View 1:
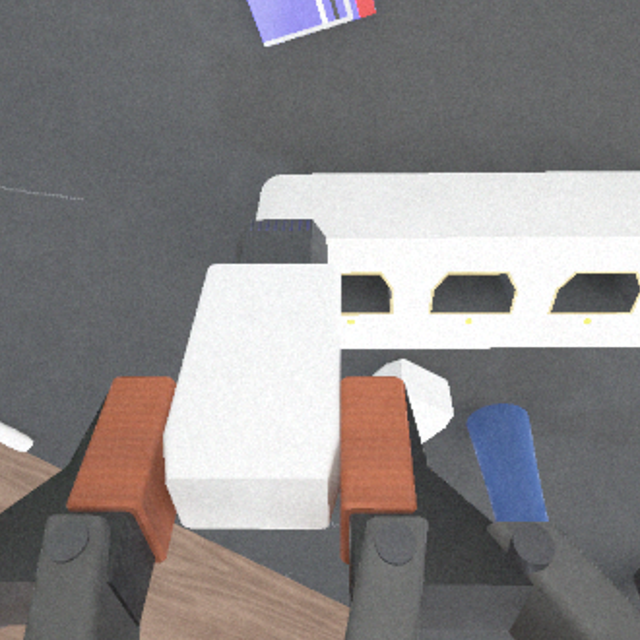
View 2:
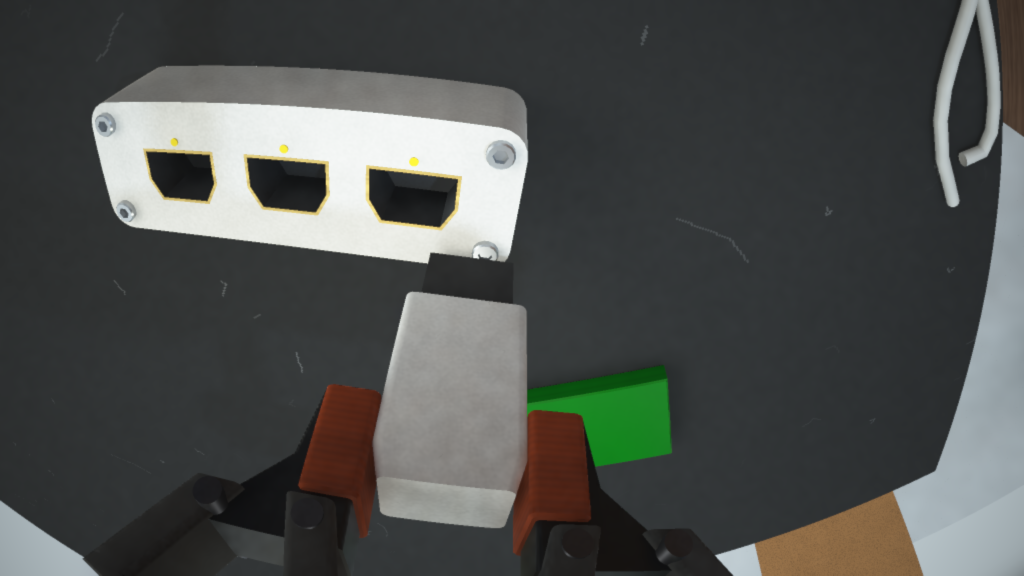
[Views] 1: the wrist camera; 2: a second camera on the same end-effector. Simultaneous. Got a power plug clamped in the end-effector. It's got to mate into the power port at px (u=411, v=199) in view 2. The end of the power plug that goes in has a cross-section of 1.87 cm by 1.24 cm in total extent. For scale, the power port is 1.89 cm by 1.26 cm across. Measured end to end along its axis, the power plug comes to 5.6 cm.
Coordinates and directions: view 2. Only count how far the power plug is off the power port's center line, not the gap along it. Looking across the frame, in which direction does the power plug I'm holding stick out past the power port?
To the right.

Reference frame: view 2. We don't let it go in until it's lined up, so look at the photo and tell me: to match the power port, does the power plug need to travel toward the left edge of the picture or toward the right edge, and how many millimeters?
Toward the left edge, 16 mm

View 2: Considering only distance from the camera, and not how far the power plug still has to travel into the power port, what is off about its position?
It is too far from the camera
